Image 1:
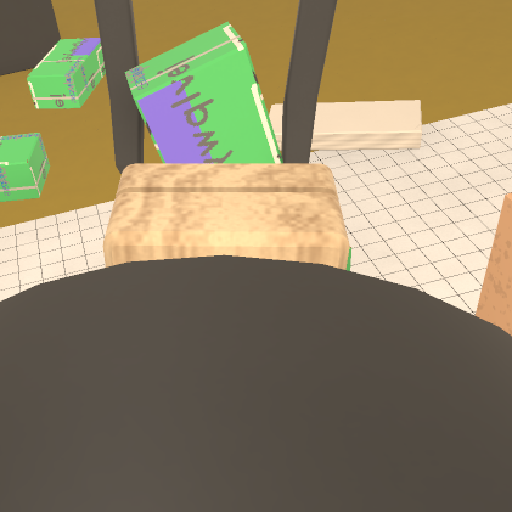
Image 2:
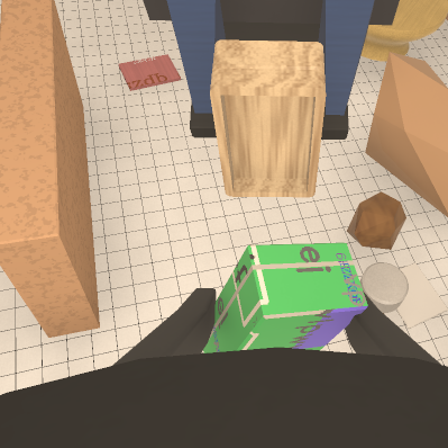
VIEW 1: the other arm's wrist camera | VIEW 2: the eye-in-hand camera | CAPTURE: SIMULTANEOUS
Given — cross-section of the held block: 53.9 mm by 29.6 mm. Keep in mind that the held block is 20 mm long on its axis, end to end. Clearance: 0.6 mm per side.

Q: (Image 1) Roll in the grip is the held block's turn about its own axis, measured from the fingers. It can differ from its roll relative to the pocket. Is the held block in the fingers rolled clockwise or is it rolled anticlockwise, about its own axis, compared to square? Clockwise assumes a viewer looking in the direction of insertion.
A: clockwise
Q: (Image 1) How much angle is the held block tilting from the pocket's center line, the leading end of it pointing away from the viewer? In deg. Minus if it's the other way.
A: -0.3
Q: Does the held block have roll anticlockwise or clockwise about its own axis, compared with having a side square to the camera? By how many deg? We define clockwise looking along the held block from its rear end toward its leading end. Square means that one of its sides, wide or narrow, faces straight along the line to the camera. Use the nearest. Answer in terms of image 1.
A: 5.4° anticlockwise
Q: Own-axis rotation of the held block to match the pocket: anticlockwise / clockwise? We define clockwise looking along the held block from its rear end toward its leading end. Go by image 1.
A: anticlockwise
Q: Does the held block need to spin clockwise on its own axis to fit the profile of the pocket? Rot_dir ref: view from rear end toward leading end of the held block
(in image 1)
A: no
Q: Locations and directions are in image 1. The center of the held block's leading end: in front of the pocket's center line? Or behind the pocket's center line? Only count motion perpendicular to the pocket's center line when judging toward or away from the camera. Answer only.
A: in front
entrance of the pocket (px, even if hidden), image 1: x=223, y=303
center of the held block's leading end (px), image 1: x=225, y=166
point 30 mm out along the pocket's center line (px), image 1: x=224, y=226
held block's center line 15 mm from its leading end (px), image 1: x=213, y=143
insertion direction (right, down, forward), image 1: [-0.07, 0.66, -0.75]
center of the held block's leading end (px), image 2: x=266, y=288
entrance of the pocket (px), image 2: x=269, y=150
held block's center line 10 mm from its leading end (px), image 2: x=273, y=318
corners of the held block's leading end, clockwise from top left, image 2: x=248, y=245, x=342, y=242, x=279, y=318, x=202, y=326
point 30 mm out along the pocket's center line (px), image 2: x=267, y=219
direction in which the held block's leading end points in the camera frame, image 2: [-0.25, -0.83, 0.49]
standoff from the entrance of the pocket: 56.2 mm
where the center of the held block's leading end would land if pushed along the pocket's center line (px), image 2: x=269, y=145
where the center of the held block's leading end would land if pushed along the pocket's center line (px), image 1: x=223, y=293
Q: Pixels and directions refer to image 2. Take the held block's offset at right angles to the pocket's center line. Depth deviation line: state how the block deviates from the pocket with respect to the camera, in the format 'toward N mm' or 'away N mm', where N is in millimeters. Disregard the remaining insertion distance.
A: toward 2.7 mm
